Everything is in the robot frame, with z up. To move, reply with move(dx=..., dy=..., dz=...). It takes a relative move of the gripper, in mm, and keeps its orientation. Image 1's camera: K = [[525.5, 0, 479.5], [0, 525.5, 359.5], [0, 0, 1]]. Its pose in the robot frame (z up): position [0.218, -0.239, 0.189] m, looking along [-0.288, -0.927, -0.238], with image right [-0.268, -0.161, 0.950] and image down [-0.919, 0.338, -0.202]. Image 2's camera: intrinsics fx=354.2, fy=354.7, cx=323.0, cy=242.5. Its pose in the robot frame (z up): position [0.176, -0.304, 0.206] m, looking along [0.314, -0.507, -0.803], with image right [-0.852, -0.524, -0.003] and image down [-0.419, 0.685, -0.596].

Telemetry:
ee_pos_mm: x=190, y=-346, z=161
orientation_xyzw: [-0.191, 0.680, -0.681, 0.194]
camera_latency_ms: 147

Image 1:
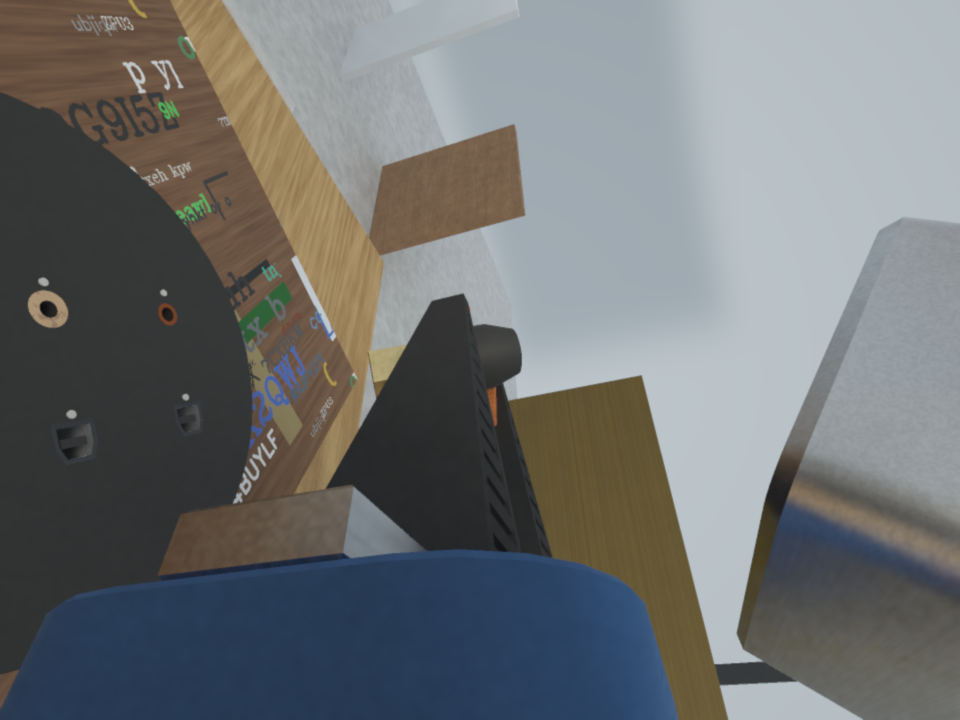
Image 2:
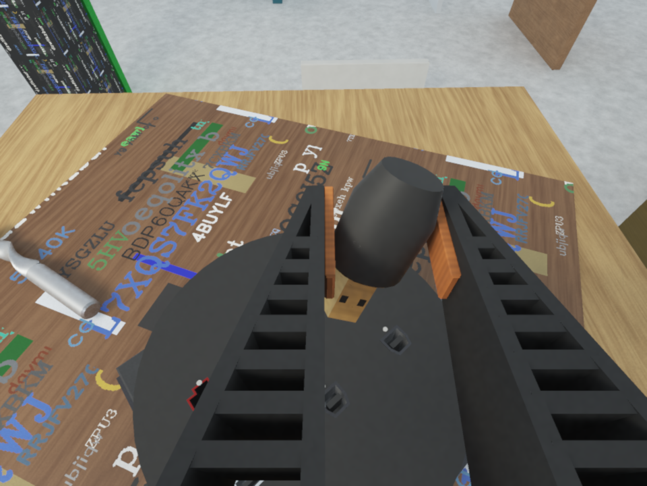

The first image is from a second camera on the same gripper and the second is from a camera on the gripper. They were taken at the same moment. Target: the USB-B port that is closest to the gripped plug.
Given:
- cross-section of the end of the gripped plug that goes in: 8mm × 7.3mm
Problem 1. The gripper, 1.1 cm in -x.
move(dx=-11, dy=0, dz=0)
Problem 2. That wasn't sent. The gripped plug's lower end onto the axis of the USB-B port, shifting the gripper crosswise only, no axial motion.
move(dx=0, dy=-1, dz=0)
